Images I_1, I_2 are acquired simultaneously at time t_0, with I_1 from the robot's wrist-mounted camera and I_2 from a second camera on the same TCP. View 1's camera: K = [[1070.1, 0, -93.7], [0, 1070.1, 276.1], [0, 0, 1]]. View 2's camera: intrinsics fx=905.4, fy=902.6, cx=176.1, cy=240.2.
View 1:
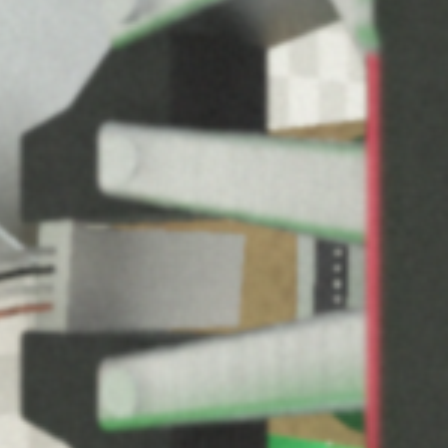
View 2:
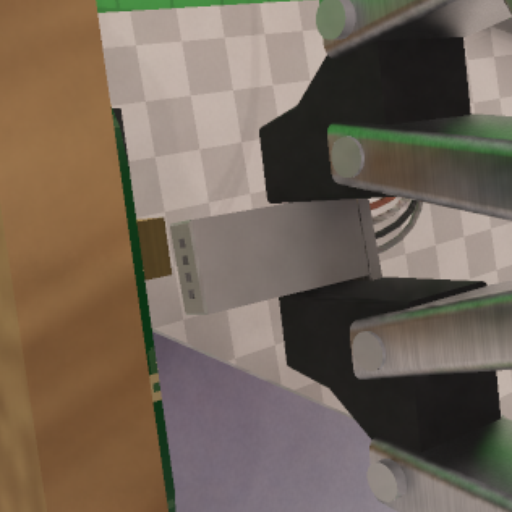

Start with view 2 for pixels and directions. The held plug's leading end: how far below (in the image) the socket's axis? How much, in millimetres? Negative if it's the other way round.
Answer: -1

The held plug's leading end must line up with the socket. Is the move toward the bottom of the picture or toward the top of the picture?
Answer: Down

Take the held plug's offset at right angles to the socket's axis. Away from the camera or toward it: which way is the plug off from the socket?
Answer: away

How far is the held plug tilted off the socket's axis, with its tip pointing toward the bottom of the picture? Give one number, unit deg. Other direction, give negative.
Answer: 0
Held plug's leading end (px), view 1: [228, 278]
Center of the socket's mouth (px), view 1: [330, 275]
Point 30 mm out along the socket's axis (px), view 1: [166, 275]
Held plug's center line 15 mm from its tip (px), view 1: [141, 278]
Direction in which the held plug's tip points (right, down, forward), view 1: [0.83, 0.00, 0.56]
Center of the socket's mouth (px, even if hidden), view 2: [90, 297]
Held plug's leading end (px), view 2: [186, 268]
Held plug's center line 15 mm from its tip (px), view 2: [284, 248]
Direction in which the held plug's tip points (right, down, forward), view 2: [-0.82, 0.15, -0.55]
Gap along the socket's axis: 15 mm
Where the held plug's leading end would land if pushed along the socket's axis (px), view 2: [72, 292]
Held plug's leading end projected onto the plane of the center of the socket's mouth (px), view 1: [304, 278]
